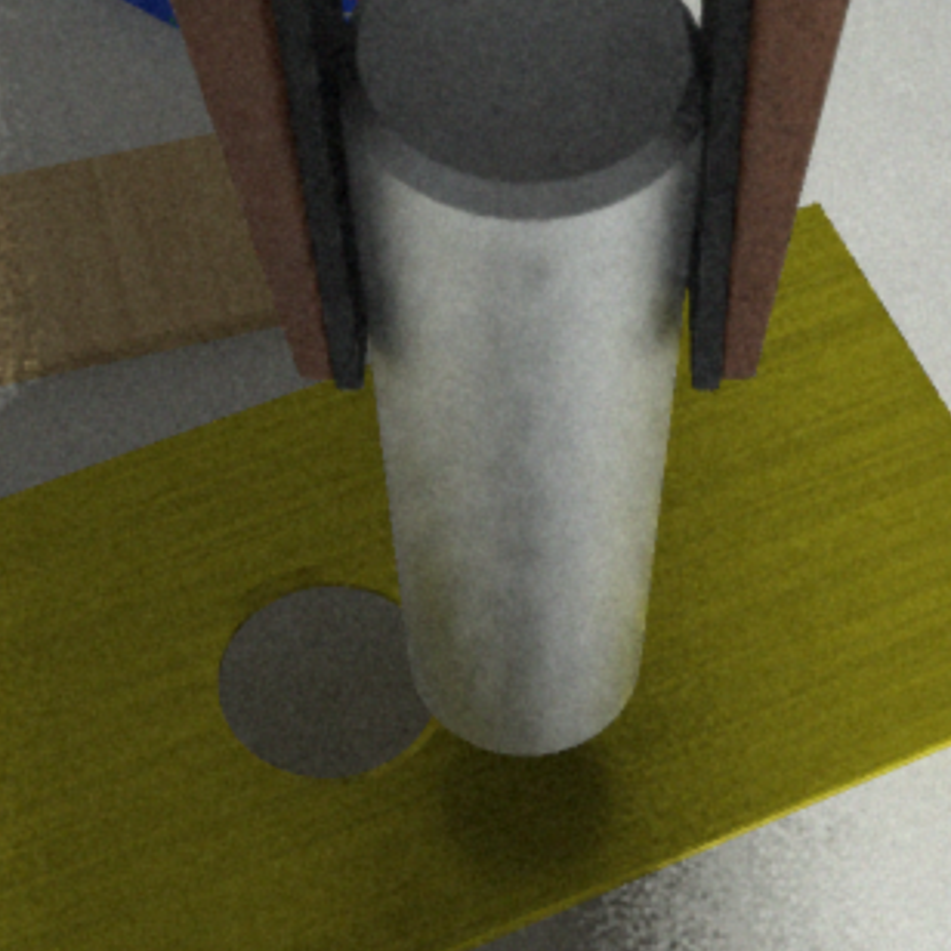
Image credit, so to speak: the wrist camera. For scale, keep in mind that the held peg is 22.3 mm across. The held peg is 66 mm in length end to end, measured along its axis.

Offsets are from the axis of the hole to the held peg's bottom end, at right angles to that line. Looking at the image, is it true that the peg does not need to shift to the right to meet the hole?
Yes
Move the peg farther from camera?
Yes
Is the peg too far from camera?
No
